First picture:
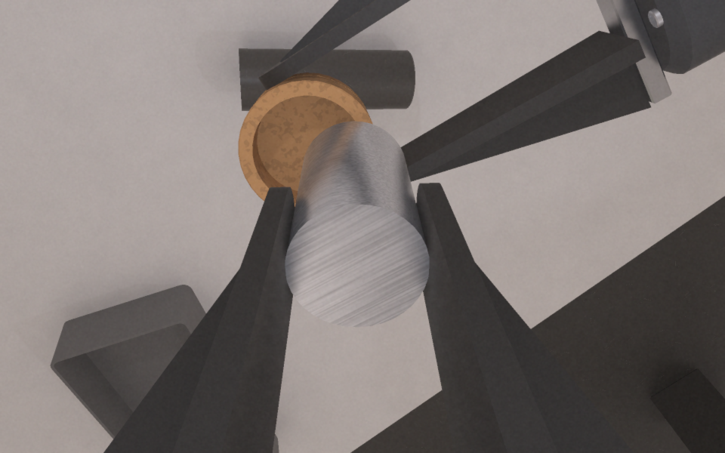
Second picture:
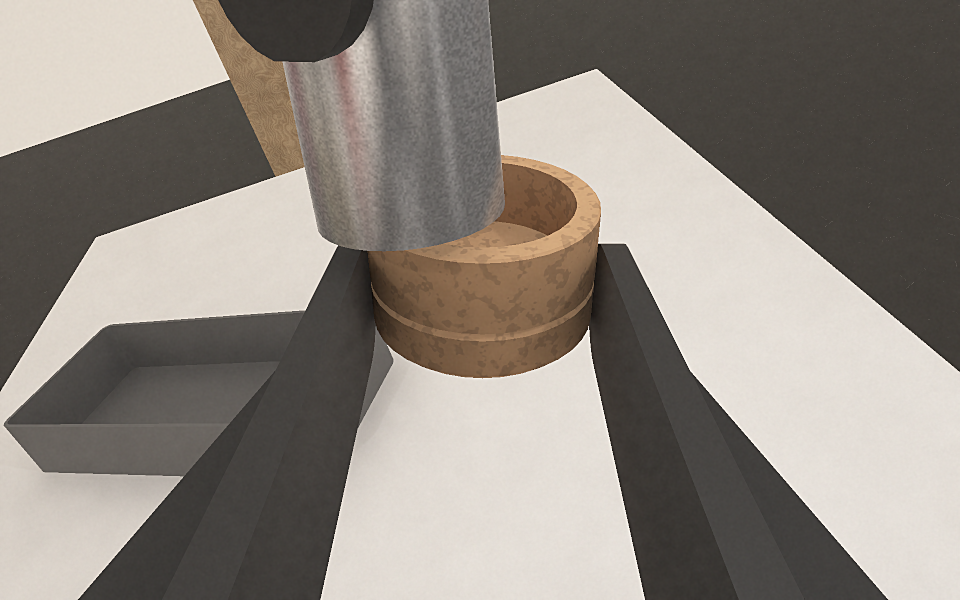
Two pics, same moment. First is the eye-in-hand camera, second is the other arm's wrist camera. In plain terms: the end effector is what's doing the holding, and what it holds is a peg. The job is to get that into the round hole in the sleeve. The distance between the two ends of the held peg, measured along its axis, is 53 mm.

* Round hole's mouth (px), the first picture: [308, 152]
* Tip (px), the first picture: [354, 171]
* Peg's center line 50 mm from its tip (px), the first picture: [357, 260]
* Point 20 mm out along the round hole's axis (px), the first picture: [306, 169]
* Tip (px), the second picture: [411, 211]
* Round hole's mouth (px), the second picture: [482, 200]
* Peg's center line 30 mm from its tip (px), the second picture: [382, 16]
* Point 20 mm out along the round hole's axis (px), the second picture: [482, 86]
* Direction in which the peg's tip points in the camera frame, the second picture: [0.09, 0.88, 0.47]
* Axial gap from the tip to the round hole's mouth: 2.2 mm
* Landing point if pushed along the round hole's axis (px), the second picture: [412, 223]
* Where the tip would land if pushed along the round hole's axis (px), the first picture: [354, 169]

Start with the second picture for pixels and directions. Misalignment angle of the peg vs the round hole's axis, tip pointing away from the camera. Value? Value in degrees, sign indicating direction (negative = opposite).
-6

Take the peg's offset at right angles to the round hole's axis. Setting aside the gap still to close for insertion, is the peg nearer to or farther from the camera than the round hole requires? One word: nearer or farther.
nearer

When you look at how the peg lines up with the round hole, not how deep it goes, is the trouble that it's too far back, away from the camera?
No

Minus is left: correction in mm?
11.9 mm

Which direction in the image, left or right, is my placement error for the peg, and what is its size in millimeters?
Left, 11.9 mm

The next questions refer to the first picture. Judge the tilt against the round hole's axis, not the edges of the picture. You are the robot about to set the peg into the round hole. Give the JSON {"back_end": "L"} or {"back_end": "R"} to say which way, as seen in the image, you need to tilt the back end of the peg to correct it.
{"back_end": "R"}

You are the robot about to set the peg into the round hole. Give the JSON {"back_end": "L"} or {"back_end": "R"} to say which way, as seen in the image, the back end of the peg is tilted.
{"back_end": "L"}

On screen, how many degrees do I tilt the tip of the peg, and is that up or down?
8°, down
